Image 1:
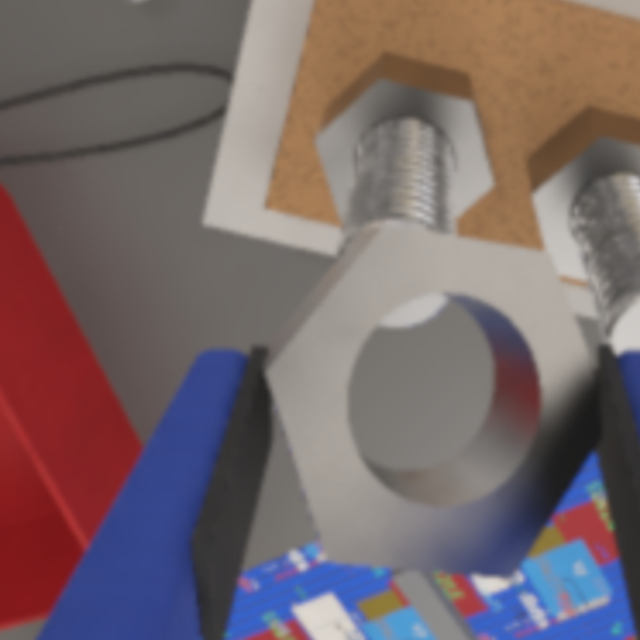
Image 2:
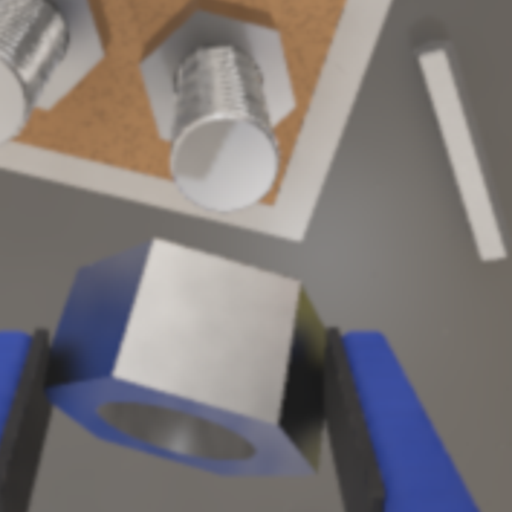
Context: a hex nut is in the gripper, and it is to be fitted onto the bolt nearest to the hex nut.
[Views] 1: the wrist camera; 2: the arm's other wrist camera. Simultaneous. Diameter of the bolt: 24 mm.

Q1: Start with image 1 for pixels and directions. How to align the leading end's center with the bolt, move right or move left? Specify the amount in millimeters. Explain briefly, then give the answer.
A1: Leading end at [412, 377], bolt at [394, 276]
Gap along the axis ≈ 37.8 mm
Pushed straight on, it lands at [418, 242]
Its miss has a component of 21.4 px right
Scale that way ≈ 5.4 px/mm
Offset = 21.4 / 5.4 = 4.0 mm
Answer: 4.0 mm left

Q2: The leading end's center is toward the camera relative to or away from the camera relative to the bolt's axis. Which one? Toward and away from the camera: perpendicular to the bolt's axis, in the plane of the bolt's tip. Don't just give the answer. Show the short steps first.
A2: Image 1: leading end at [412, 377], bolt at [394, 276]
Image 2: leading end at [206, 304], bolt at [225, 165]
Let g be the gap along the axis, d the offset away from image 1's camera, and s the offset to the right in image 1
s ≈ 4.0 mm
In image 1 it looks 13.8 mm out along the axis: 0.54 g + 0.84 d - 0.02 s = 13.8
In image 2 it looks 22.7 mm out along the axis: 0.44 g - 0.89 d - 0.15 s = 22.7
Solving: g = 37.6 mm, d = -7.6 mm
Answer: Toward

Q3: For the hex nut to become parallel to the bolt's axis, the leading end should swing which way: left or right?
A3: Right

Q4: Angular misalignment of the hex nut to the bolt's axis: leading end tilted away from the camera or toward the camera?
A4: Away

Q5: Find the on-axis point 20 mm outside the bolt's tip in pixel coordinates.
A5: [388, 343]

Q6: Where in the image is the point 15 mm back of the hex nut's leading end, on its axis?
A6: [436, 391]

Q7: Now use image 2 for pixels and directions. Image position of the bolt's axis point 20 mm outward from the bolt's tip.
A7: [229, 212]

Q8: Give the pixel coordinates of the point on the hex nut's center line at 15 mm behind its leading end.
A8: [184, 396]

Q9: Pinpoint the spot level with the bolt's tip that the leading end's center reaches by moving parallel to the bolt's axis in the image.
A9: [203, 196]

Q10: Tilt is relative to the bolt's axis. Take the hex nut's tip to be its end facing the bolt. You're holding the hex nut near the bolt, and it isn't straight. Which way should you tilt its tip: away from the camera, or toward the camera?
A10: away
